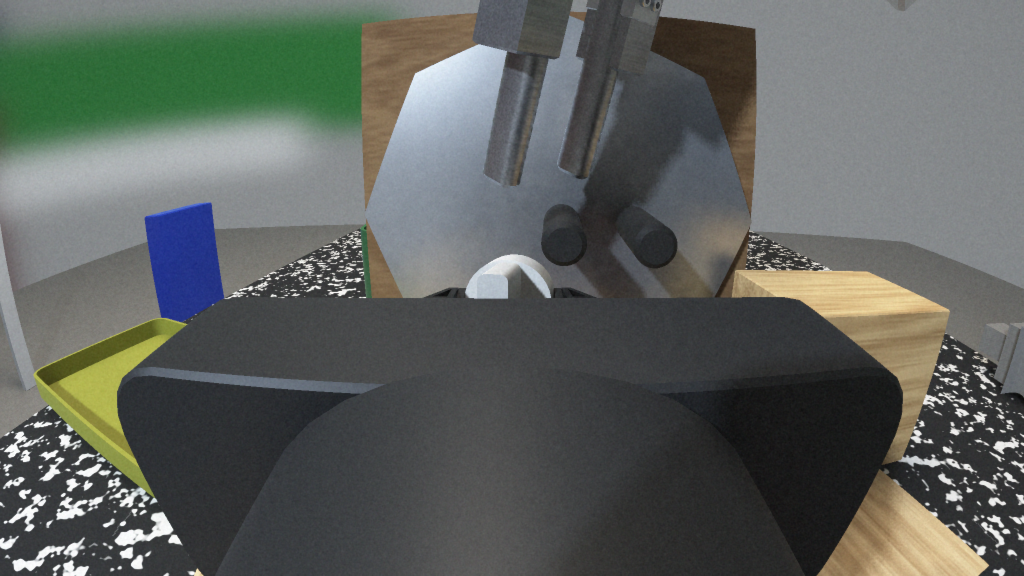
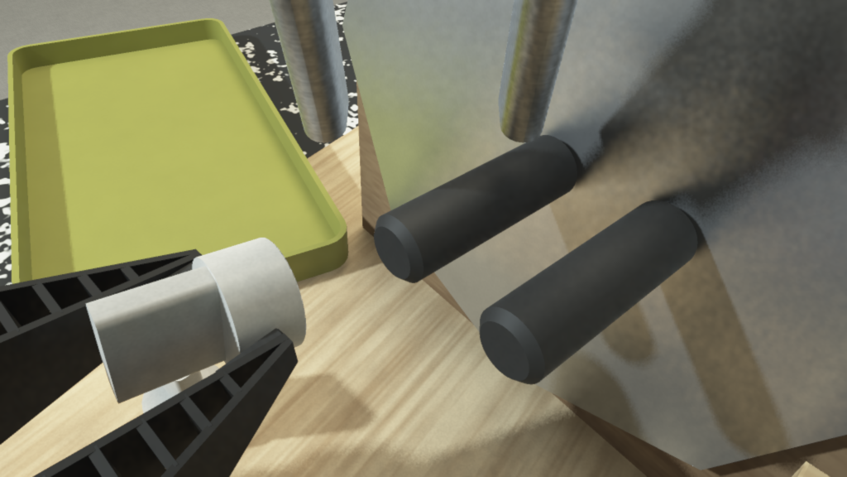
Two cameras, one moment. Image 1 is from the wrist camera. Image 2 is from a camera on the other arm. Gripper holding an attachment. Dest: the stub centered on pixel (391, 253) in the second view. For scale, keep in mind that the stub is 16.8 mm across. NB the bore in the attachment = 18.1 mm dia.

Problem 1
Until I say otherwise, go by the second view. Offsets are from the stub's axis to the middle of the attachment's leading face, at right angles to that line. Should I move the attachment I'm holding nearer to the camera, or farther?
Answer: I should move it nearer.

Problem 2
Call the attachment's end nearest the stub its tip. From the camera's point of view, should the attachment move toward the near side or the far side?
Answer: Toward the near side.

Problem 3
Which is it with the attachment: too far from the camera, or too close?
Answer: Too far from the camera, 20.1 mm.

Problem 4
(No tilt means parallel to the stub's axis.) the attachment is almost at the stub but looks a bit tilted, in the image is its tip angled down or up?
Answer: its tip is angled down.

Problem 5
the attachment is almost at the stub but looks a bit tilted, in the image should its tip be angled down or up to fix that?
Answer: its tip should be angled up.

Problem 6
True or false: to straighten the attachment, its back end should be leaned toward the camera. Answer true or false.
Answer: false

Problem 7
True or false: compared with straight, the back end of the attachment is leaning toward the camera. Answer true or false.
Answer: true

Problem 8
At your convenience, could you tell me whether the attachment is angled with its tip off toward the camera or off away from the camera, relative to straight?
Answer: Away
